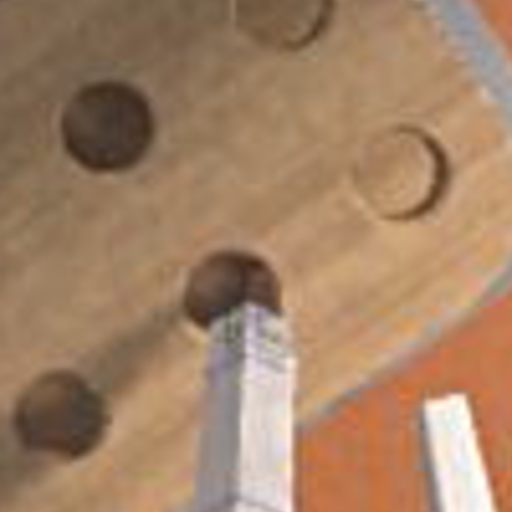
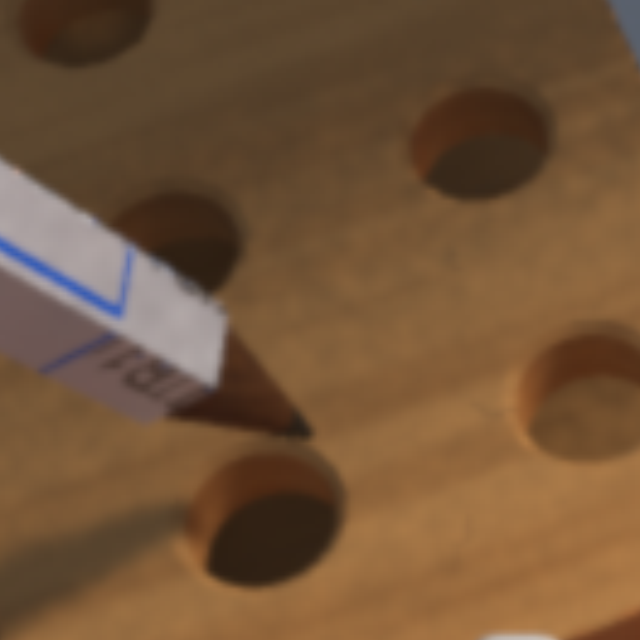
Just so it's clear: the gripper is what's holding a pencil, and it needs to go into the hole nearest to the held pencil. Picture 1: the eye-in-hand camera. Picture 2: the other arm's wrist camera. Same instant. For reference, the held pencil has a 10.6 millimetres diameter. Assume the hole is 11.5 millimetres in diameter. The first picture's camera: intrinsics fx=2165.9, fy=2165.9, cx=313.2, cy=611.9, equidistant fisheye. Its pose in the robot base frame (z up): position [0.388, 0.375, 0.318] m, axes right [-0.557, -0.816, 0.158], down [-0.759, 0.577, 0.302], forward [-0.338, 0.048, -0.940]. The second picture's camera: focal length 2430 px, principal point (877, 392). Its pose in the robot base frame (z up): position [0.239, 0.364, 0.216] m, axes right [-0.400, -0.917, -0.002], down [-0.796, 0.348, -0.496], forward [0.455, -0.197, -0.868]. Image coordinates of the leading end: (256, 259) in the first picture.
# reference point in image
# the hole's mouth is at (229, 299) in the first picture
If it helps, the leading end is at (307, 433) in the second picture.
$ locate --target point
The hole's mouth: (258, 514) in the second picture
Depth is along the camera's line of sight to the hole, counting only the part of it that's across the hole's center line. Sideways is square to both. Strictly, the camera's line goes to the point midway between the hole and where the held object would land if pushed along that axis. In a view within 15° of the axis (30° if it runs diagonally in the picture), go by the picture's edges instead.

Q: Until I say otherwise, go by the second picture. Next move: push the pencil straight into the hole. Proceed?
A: Not yet. Swing the pencil's back end 17° to the right and 7° further from the camera, pivoting on its leading end. Move the pencil 5.6 mm to the left and 2.5 mm nearer to the camera. Then guide it straight in.
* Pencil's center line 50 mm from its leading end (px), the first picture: (245, 462)
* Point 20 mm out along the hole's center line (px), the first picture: (250, 327)
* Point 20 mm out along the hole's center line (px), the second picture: (193, 380)
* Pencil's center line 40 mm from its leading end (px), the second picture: (19, 267)
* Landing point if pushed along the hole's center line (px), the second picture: (317, 457)
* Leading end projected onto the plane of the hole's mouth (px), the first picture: (252, 255)
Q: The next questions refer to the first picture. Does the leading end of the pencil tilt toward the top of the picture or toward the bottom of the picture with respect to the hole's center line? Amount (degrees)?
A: Up, 16°
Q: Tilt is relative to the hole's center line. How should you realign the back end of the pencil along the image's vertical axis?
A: Tilt it up
